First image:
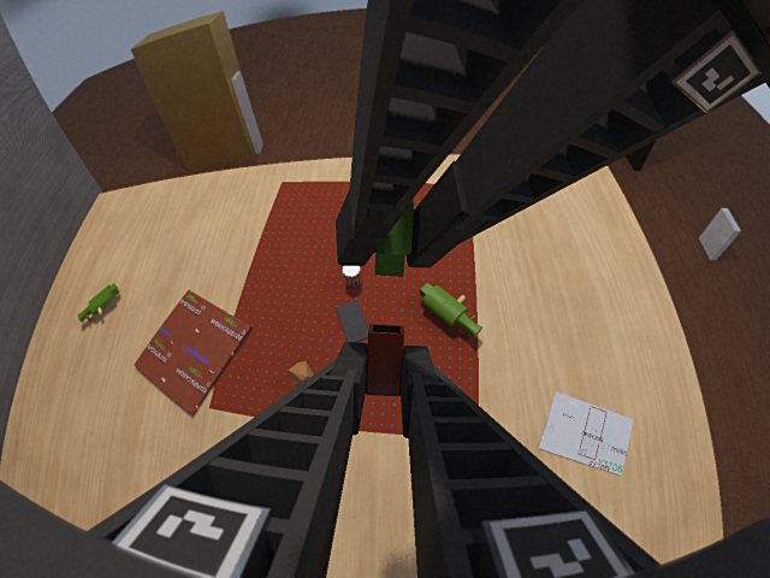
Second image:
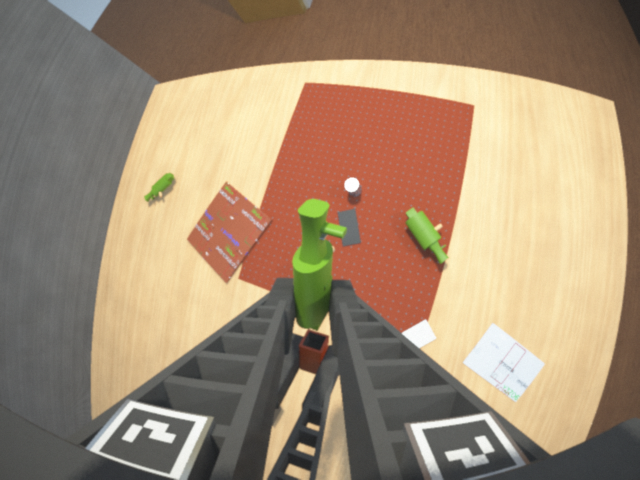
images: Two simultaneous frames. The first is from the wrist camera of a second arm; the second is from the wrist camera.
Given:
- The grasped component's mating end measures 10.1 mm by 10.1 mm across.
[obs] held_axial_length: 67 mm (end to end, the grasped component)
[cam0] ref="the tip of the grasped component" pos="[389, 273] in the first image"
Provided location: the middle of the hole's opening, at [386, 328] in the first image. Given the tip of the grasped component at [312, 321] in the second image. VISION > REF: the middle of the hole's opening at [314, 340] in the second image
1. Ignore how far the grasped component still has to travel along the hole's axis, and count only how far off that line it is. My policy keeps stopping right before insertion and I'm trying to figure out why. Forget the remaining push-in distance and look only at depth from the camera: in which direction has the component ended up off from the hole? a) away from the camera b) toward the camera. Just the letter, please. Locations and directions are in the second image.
b
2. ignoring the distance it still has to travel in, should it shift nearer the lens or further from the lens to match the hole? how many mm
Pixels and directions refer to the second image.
further from the lens, 3.8 mm
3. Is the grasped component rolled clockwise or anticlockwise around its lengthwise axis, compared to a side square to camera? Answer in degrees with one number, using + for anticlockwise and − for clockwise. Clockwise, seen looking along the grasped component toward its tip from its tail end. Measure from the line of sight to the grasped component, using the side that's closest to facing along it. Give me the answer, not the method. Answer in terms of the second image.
-25
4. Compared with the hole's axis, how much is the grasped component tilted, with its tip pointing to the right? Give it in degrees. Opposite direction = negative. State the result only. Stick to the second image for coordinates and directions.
1
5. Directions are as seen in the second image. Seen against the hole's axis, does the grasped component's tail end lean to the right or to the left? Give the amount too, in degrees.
Left, 1°
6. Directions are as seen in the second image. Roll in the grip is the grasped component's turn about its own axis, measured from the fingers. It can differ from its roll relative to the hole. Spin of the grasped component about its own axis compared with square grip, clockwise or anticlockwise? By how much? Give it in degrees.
Clockwise, 23°
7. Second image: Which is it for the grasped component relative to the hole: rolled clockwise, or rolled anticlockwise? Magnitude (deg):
Clockwise, 4°
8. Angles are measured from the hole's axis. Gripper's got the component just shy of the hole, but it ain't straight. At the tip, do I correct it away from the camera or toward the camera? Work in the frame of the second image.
Toward
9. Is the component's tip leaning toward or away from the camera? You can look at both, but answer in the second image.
It's leaning away from the camera.
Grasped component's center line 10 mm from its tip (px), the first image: [391, 246]
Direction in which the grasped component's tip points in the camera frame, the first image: [-0.06, 0.98, 0.20]
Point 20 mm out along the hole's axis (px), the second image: [315, 318]
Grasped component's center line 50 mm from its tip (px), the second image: [313, 243]
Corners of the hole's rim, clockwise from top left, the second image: [309, 331], [326, 336], [320, 350], [301, 344]
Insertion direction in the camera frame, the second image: [-0.04, 0.82, 0.57]
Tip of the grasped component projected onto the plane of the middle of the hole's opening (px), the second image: [311, 346]
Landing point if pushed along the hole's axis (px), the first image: [386, 331]
